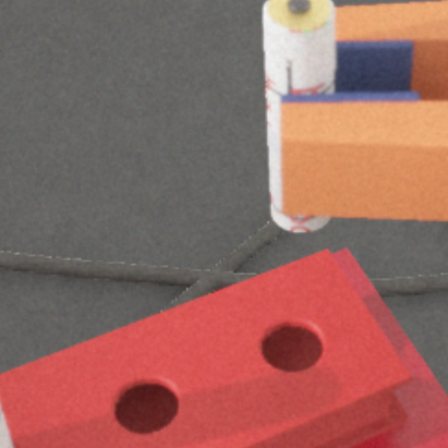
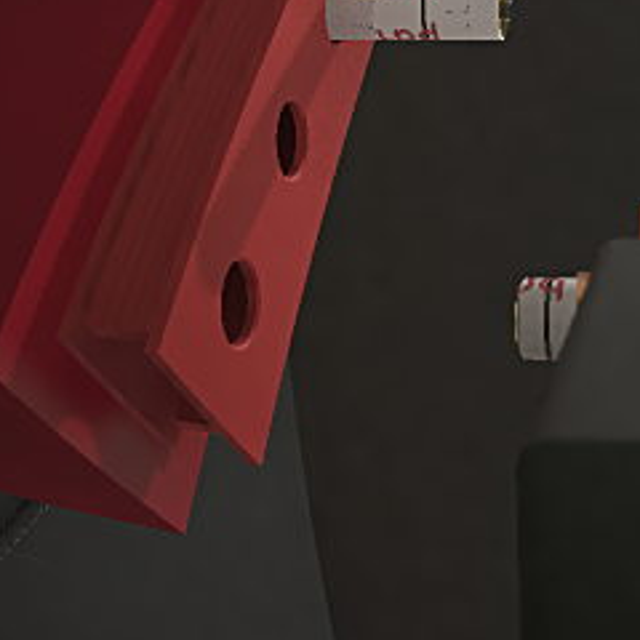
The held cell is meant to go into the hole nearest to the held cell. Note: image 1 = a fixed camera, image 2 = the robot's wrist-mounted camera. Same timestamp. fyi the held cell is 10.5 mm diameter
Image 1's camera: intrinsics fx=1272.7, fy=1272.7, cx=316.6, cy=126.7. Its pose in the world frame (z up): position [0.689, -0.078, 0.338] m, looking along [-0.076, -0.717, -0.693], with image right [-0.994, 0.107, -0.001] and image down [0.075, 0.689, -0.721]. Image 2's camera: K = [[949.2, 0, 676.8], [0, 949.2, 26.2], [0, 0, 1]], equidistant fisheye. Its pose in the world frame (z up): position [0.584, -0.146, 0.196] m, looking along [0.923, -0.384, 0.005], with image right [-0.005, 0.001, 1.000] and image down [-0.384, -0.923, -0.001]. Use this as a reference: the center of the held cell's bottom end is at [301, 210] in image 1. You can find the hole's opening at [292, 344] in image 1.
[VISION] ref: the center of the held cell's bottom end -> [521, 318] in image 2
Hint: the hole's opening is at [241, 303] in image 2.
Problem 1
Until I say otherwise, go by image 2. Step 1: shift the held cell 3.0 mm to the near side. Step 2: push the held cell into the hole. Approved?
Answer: Not yet. That move goes the wrong way. Shift the held cell 3.0 mm to the far side. Then slide it straight in.
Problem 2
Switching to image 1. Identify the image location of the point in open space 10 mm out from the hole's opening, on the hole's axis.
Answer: [291, 312]
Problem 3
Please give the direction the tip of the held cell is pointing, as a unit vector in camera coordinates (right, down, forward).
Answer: [0.00, 0.72, 0.69]
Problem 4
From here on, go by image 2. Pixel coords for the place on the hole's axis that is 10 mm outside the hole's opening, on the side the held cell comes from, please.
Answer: [306, 309]
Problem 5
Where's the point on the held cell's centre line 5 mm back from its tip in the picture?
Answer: [560, 319]
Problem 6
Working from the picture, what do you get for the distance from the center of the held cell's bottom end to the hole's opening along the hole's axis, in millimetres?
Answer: 40.6 mm
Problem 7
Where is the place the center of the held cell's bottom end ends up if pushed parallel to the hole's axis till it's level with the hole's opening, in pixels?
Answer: [232, 300]
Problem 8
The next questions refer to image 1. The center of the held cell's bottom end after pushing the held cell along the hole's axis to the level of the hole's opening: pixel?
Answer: [303, 353]
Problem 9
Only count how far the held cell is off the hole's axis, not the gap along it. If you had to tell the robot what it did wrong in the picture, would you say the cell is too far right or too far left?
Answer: I'd say it's too far right.
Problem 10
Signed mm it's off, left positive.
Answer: -2.2 mm
